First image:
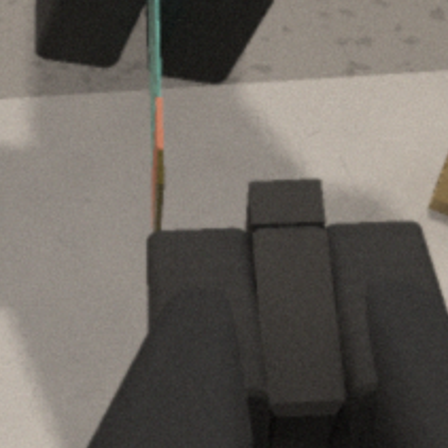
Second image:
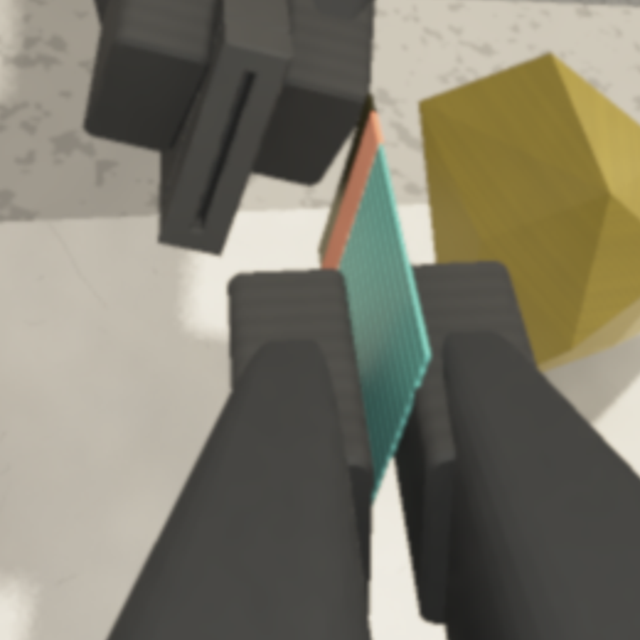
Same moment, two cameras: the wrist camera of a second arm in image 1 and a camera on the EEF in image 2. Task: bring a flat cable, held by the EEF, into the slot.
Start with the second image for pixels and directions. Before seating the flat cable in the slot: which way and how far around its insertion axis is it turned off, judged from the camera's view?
counterclockwise 3°
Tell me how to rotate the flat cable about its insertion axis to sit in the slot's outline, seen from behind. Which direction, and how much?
Clockwise, 3 degrees
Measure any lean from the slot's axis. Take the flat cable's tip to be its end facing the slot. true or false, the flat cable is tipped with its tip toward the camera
false
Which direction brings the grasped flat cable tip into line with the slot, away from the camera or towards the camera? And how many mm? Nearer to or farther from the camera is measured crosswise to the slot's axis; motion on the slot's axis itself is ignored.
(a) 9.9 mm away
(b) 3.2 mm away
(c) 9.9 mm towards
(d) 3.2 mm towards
d
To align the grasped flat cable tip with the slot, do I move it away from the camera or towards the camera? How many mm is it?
Towards, 3.2 mm
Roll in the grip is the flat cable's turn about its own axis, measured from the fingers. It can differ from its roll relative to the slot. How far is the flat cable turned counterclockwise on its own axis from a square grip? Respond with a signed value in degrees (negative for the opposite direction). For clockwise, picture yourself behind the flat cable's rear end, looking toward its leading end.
-15
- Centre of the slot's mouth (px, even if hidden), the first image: [277, 238]
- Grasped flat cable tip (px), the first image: [158, 226]
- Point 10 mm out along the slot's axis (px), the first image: [269, 158]
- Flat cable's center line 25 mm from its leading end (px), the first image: [153, 30]
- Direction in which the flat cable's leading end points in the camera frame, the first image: [0.03, 0.88, -0.47]
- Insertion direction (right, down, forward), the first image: [0.04, 0.87, -0.50]
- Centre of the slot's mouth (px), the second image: [223, 154]
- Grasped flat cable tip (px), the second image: [344, 173]
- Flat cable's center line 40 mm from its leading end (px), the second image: [389, 430]
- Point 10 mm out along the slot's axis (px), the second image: [225, 209]
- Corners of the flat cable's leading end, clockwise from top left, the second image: [366, 94], [371, 96], [323, 248], [318, 247]
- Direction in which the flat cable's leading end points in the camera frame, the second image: [-0.05, -0.52, 0.86]
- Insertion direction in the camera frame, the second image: [-0.05, -0.55, 0.84]
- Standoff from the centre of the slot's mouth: 1.1 mm
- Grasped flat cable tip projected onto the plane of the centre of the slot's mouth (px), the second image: [343, 168]
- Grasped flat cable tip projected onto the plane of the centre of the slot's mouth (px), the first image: [158, 235]
